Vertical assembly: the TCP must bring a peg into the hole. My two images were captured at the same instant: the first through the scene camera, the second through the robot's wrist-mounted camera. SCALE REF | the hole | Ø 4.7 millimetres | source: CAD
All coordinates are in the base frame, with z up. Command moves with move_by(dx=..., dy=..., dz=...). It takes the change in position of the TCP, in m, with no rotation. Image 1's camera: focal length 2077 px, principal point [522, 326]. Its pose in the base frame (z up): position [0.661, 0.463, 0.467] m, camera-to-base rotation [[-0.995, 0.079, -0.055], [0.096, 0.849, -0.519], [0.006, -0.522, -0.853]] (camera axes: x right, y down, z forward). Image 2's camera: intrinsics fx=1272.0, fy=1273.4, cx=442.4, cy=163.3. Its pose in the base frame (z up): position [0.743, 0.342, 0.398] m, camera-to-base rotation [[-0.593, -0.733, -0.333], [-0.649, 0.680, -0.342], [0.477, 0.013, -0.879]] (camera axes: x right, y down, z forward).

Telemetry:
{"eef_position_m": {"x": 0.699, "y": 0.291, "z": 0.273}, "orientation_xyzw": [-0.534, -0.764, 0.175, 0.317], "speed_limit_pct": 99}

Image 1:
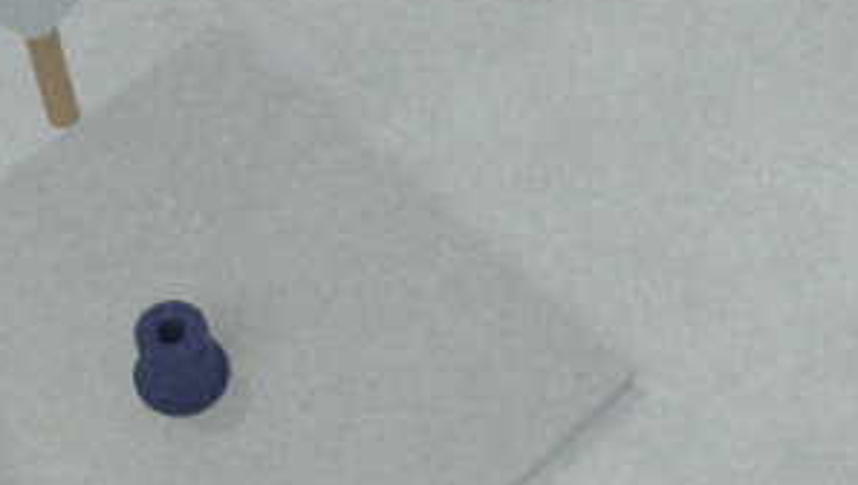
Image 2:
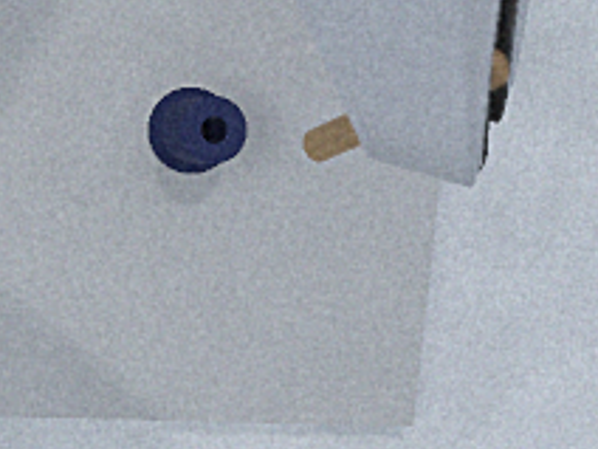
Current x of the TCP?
0.699 m
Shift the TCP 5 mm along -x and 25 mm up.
move_by(dx=-0.005, dy=0.000, dz=0.025)
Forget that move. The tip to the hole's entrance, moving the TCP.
move_by(dx=-0.004, dy=-0.009, dz=-0.067)
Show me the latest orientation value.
[-0.534, -0.764, 0.175, 0.317]
